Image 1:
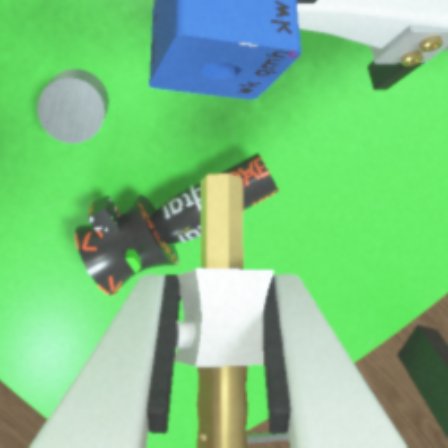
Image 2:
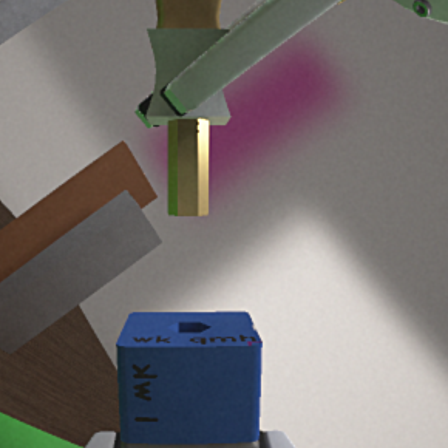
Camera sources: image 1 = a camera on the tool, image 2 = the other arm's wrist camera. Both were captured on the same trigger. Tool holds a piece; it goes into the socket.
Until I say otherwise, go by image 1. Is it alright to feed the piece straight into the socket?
Yes. It's lined up and straight, so push it straight in.
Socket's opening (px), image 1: (220, 71)
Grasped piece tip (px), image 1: (221, 178)
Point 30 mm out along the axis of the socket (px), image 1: (221, 271)
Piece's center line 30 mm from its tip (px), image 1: (221, 391)
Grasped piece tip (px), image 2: (188, 215)
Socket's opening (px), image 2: (189, 327)
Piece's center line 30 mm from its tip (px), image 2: (188, 13)
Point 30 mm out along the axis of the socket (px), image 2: (187, 123)
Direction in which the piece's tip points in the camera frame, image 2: [0.00, 1.00, 0.03]
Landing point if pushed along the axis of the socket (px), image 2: (188, 327)
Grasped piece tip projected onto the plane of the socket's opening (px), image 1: (220, 71)
